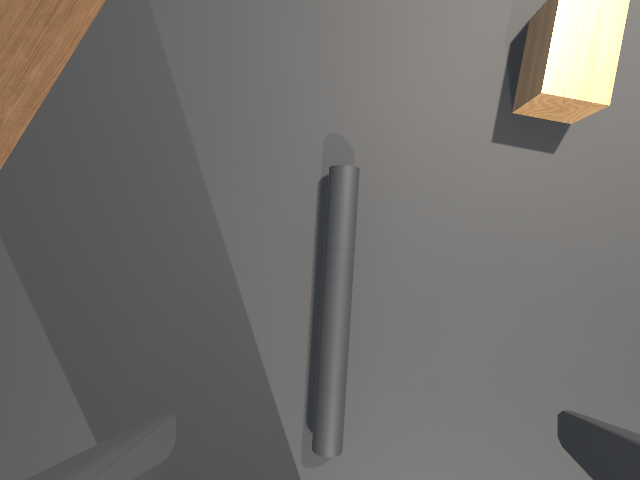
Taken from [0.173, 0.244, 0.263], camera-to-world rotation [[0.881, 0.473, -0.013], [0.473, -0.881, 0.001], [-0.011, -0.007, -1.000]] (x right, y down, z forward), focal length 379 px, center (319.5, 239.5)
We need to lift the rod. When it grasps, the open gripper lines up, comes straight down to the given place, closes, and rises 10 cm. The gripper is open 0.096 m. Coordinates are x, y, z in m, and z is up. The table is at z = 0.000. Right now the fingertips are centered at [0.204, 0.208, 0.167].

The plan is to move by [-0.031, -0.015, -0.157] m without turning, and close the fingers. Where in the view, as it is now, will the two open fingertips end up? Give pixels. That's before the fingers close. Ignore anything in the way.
[216, 310] and [359, 309]

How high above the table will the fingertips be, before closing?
0.010 m

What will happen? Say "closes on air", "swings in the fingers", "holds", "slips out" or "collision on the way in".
holds
